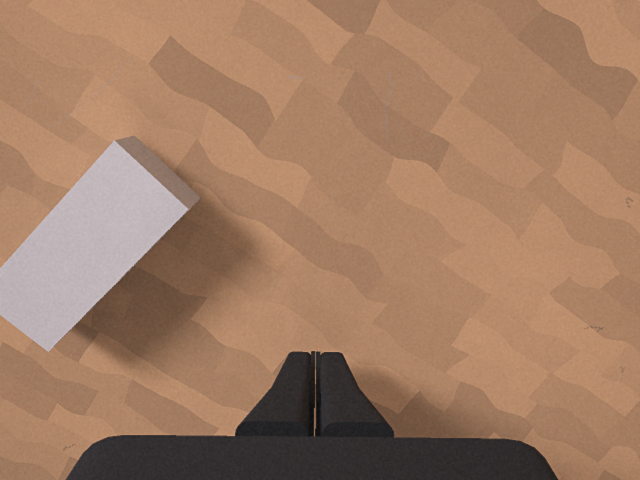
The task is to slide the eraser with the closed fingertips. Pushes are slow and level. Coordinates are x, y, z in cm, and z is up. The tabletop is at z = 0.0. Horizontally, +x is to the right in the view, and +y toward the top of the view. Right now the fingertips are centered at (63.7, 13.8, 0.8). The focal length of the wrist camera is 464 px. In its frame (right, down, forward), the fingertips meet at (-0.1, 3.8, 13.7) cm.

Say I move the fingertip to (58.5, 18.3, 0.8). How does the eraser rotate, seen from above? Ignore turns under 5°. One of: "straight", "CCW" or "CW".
CCW

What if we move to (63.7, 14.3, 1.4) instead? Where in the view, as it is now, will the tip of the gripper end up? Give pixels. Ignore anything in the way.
(315, 362)
